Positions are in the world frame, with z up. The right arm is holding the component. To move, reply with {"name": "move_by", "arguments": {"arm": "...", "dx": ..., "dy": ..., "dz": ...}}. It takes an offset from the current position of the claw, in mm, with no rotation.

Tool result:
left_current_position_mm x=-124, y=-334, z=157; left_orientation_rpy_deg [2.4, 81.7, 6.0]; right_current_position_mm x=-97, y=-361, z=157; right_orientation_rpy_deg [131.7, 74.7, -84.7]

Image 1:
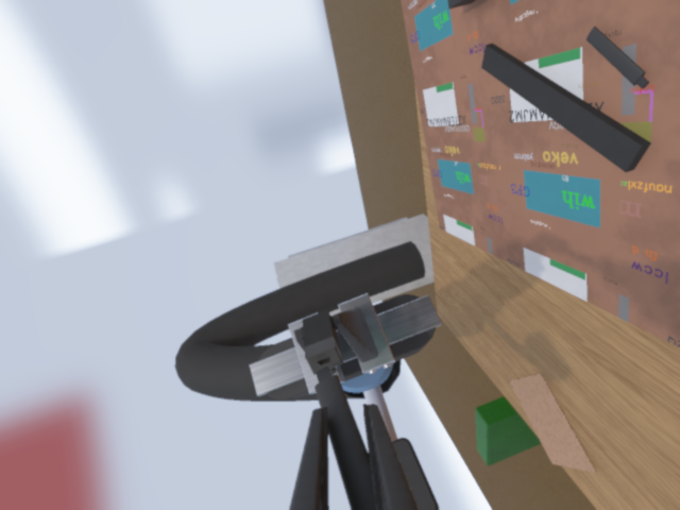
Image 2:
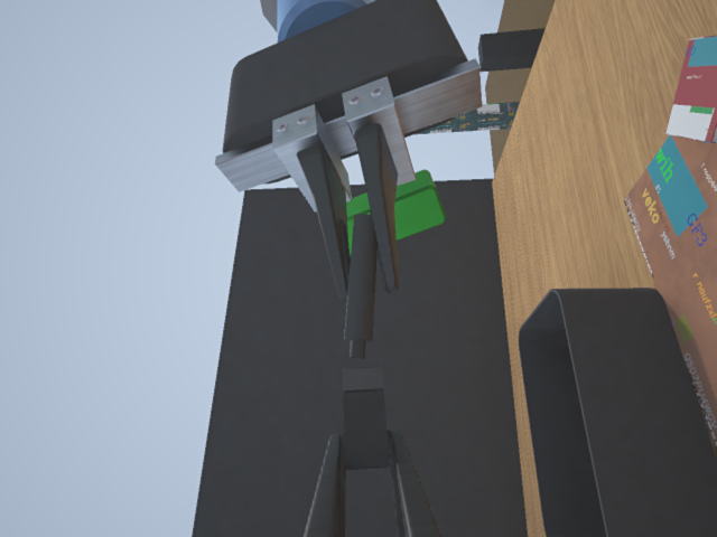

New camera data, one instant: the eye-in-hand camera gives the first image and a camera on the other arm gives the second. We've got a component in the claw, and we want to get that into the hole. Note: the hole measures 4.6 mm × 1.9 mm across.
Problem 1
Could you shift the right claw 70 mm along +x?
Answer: {"name": "move_by", "arguments": {"arm": "right", "dx": 70, "dy": 0, "dz": 0}}
